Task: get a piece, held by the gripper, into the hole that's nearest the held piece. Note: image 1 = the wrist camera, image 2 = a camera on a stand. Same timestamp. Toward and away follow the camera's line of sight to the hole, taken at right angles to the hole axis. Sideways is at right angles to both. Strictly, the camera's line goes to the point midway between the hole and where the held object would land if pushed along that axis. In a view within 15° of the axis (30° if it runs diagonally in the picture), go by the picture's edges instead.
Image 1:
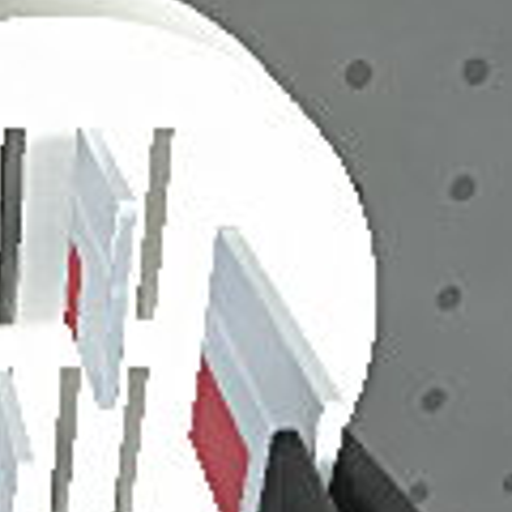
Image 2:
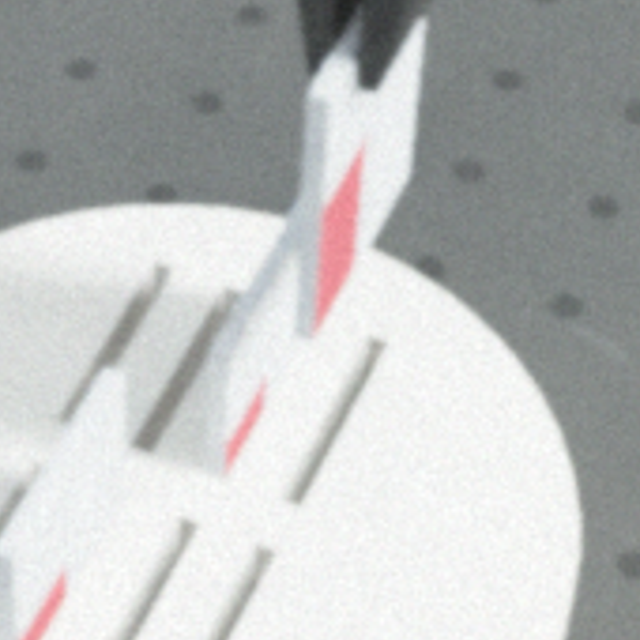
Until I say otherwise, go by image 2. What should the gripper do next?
It's lined up and straight, so push it straight in.
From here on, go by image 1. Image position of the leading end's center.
(211, 334)
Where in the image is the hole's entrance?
(154, 227)
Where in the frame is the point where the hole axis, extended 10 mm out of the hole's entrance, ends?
(175, 267)
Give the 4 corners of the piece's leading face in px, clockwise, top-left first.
(215, 223), (236, 223), (206, 436), (187, 437)
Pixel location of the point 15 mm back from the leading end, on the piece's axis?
(253, 417)
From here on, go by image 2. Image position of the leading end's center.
(351, 255)
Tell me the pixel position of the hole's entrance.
(335, 418)
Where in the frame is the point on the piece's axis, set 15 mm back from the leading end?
(360, 145)
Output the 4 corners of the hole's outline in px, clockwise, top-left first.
(368, 332), (391, 340), (301, 508), (277, 500)
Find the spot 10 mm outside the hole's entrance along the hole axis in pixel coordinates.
(341, 356)
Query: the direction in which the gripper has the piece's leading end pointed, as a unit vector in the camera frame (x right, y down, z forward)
[0.02, 0.60, 0.80]
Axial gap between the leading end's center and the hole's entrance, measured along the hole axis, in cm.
2.47 cm
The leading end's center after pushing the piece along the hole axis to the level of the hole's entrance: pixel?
(336, 417)
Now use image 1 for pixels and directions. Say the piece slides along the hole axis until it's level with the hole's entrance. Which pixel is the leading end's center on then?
(154, 226)
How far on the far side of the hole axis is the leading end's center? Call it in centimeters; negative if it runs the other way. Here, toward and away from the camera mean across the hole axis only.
-0.01
